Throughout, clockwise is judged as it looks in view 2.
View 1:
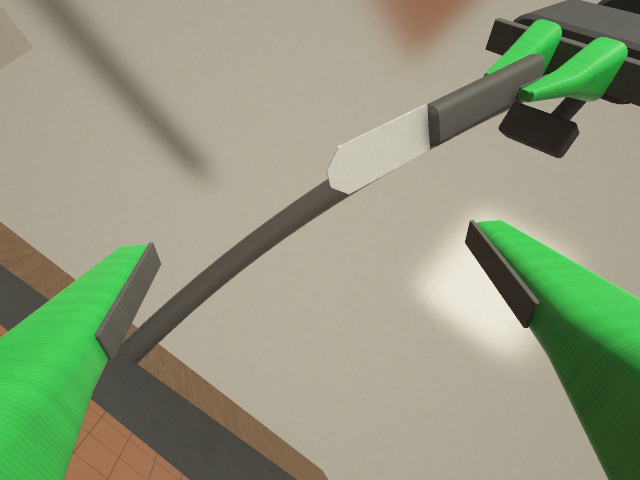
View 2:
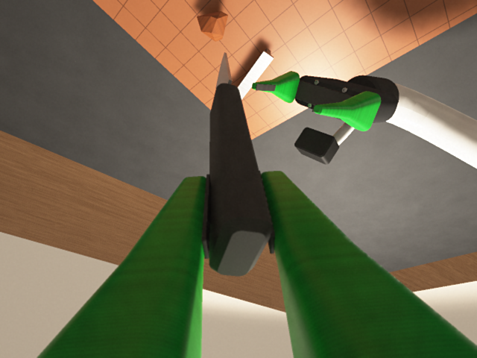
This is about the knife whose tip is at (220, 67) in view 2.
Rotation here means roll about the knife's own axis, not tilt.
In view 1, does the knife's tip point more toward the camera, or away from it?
Toward
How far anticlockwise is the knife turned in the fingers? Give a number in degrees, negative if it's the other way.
-18.7
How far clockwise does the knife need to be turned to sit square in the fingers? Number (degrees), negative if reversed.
-18.7
